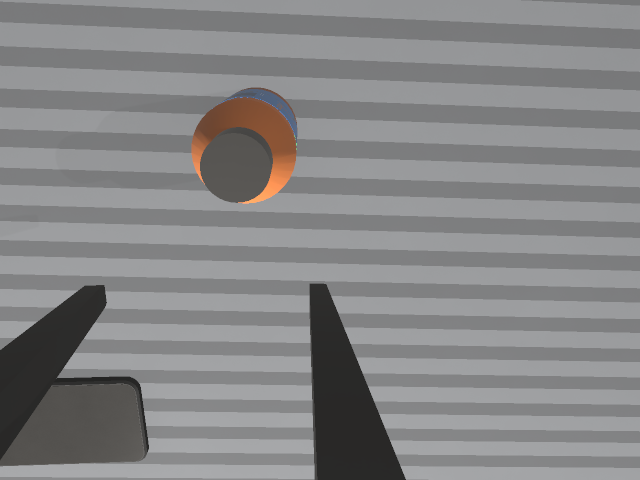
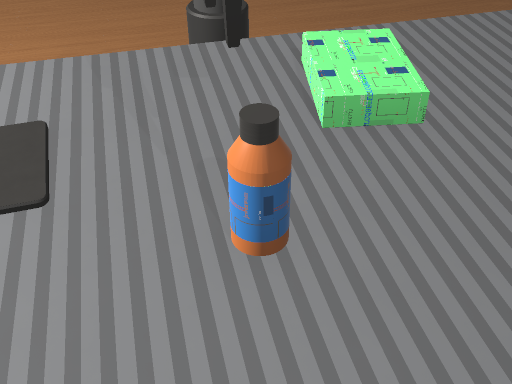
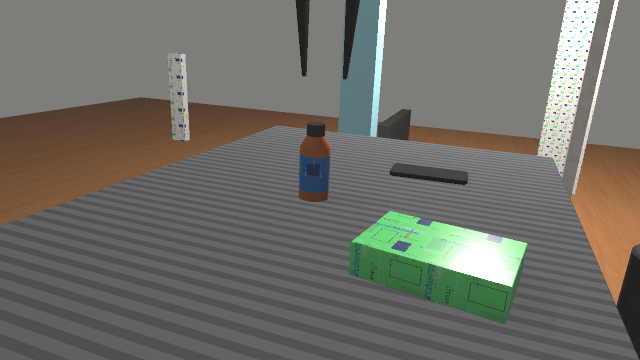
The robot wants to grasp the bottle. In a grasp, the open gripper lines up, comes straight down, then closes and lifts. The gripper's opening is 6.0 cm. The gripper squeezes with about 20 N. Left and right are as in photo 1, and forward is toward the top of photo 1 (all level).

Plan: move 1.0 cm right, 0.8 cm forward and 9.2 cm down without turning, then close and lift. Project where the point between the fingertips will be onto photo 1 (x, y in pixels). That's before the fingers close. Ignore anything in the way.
[261, 191]

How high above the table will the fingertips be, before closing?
9.1 cm

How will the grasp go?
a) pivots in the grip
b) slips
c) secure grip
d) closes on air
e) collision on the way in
b

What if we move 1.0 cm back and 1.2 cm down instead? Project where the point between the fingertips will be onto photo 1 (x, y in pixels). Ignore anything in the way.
[215, 306]

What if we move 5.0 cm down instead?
[230, 238]

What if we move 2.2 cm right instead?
[280, 292]

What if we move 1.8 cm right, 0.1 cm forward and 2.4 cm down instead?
[272, 260]
